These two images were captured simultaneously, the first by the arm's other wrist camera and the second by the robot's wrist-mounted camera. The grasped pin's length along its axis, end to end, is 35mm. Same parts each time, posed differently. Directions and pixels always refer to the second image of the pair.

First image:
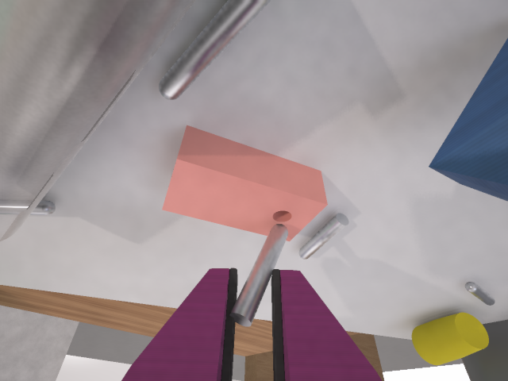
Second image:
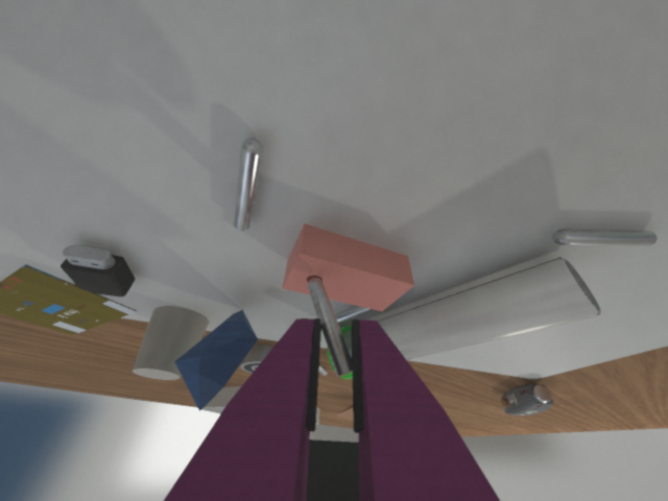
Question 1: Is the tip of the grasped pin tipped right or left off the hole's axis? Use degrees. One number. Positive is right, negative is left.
-22.1
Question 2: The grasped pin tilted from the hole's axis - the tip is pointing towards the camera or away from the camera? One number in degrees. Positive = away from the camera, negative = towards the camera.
-5.8
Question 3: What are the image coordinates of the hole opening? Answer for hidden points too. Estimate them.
(314, 279)

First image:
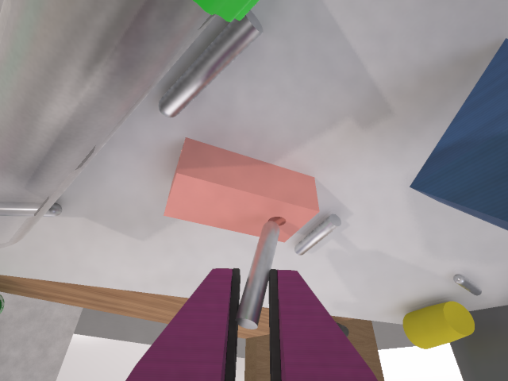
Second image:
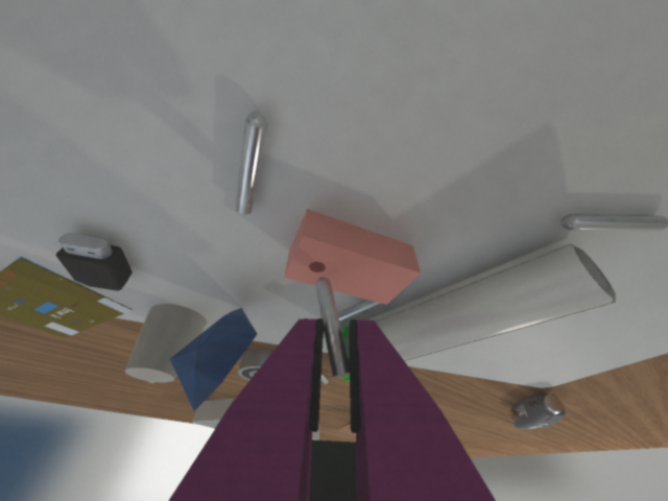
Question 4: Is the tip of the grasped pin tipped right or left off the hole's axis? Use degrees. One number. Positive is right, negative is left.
-13.9
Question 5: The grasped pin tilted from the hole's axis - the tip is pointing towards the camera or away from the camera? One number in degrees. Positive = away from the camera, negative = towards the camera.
-8.5
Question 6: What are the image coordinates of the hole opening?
(317, 267)
